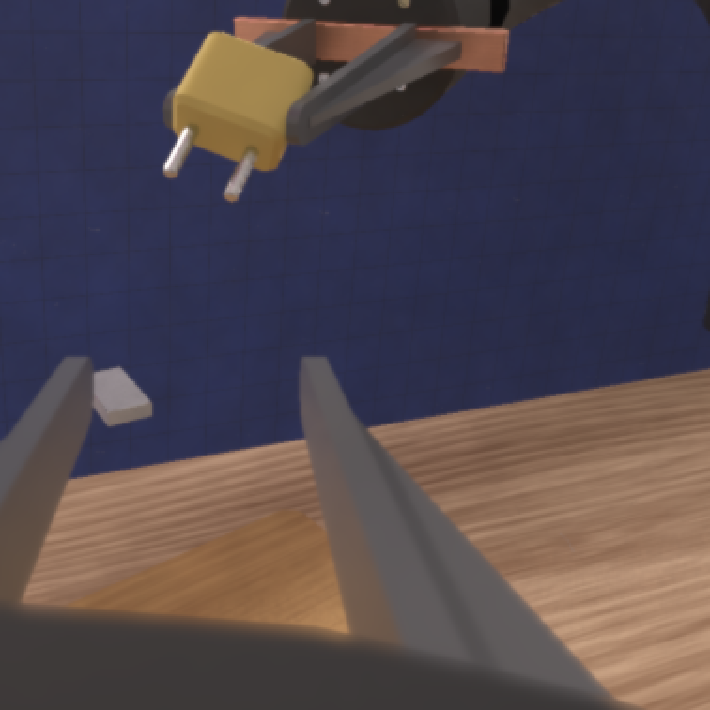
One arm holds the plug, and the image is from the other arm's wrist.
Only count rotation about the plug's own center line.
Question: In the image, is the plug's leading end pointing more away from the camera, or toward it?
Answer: toward
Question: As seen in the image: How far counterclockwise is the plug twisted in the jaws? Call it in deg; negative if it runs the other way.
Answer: -22
